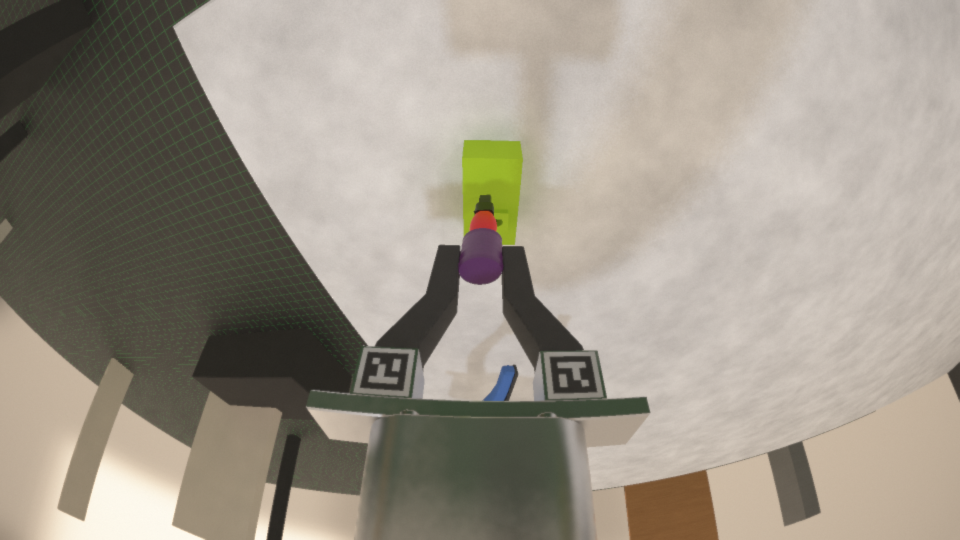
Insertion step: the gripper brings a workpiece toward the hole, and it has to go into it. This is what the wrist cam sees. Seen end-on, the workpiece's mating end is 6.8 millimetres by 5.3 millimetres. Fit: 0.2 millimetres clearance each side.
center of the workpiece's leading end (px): (485, 197)
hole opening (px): (496, 222)
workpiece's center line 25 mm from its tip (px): (484, 213)
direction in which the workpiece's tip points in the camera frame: [0.03, -0.47, 0.88]
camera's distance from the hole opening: 23.1 cm
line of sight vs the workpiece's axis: 17 degrees
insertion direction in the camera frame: [0.01, -0.73, 0.69]
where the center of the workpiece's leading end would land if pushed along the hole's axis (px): (485, 195)
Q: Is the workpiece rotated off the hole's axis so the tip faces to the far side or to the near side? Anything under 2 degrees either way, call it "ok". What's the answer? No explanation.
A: far side
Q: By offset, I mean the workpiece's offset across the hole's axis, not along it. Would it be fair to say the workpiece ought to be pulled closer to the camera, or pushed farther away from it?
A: pushed
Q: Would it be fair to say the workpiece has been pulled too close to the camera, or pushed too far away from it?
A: pulled
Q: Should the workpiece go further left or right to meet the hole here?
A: right
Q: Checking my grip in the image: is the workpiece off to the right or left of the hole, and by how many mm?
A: Left, 6.2 mm
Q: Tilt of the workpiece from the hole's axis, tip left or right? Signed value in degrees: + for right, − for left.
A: 1
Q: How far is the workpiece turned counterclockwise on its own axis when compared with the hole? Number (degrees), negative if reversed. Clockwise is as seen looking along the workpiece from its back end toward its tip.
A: 4
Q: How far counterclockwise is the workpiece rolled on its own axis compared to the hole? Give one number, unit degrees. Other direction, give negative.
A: 4
